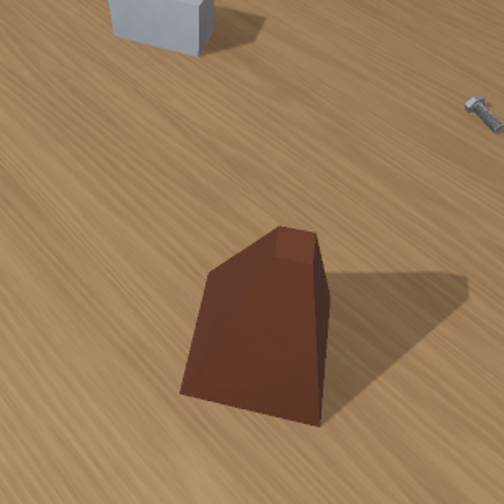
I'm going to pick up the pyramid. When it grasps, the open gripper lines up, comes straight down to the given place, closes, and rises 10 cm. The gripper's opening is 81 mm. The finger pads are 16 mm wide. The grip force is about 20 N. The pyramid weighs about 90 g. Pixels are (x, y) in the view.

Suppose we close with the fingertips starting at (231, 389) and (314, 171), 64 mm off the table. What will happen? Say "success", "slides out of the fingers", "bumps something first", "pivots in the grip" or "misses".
success
